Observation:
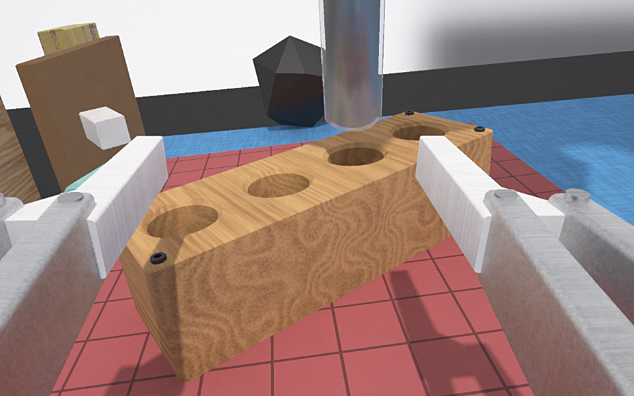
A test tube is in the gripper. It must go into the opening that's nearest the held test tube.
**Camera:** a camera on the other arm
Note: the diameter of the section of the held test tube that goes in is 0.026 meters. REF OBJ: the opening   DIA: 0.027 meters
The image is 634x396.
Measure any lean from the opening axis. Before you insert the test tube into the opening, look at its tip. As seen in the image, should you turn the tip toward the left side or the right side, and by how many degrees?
The right side, 2 degrees
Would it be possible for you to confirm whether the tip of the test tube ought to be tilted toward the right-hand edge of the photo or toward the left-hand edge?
It ought to be tilted toward the right-hand edge.
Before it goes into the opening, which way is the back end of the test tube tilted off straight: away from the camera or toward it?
The back end is tilted 15° toward the camera.
